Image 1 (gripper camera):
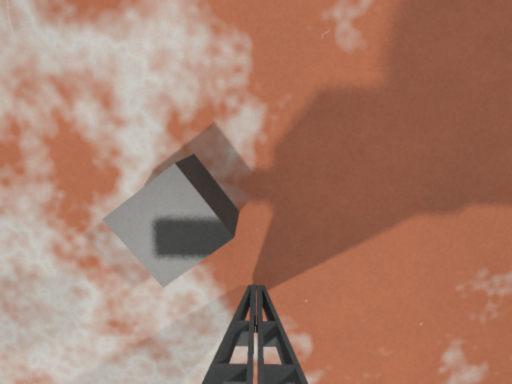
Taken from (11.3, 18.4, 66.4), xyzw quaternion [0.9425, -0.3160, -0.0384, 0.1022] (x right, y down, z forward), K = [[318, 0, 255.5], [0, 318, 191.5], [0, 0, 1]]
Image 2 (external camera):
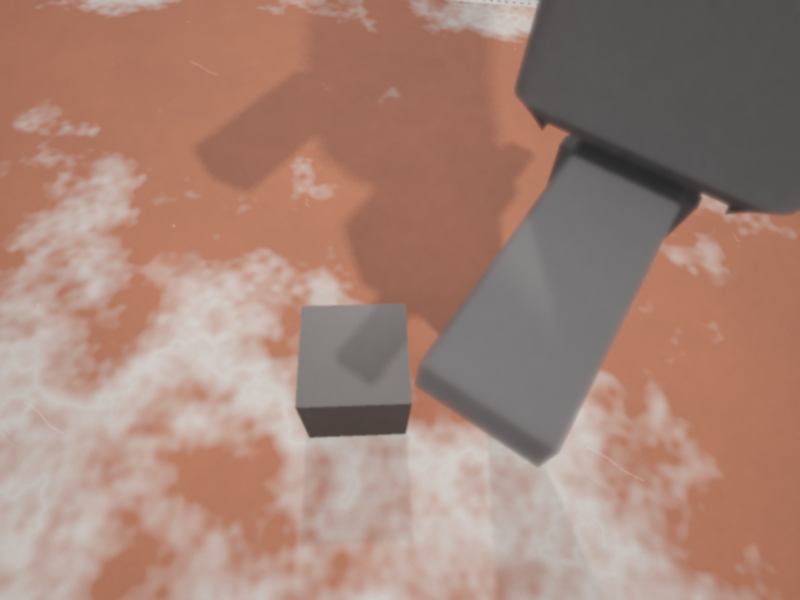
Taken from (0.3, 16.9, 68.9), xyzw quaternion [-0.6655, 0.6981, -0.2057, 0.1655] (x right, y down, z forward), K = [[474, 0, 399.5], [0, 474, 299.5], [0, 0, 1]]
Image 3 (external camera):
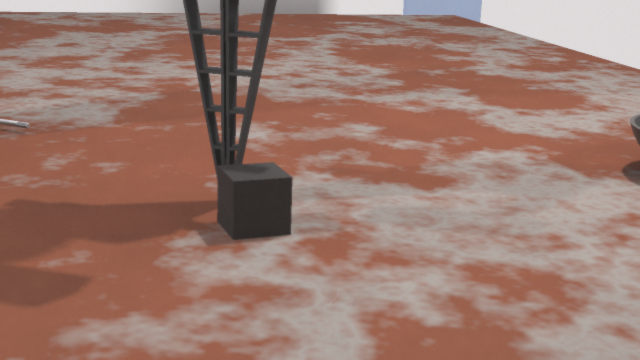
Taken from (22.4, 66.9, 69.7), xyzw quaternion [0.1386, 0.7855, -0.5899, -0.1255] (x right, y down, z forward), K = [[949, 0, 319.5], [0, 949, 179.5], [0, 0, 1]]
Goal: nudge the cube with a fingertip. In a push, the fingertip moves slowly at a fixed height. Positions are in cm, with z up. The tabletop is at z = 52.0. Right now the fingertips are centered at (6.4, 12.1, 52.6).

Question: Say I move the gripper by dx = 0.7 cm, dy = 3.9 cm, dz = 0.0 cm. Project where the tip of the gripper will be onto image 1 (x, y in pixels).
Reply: (215, 222)

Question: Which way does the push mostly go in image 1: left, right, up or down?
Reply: up

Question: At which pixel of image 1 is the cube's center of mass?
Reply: (179, 214)

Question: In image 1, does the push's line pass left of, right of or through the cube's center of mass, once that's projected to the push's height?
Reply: Right of it

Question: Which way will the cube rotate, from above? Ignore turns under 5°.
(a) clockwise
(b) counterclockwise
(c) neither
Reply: b
